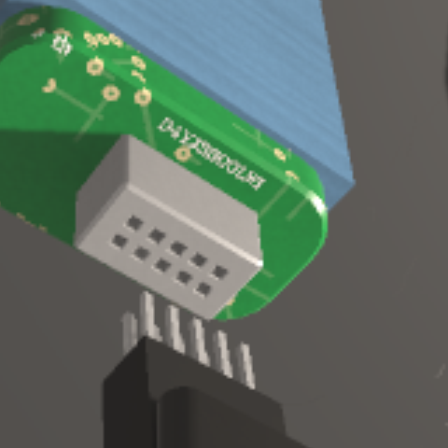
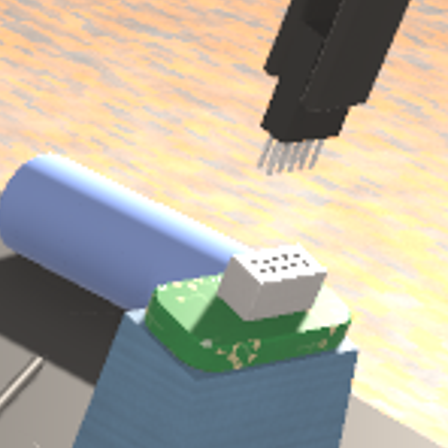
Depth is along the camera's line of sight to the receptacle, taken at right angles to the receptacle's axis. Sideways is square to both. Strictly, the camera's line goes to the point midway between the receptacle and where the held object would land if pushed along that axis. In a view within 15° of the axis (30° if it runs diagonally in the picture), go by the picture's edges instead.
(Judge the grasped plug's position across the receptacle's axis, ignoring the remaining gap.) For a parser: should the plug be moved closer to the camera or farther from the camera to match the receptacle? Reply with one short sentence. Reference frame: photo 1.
It should be moved farther from the camera.
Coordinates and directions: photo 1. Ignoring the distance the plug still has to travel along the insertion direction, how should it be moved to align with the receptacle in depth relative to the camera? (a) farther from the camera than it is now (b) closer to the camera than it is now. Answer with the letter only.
a
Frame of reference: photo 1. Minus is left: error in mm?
1.3 mm
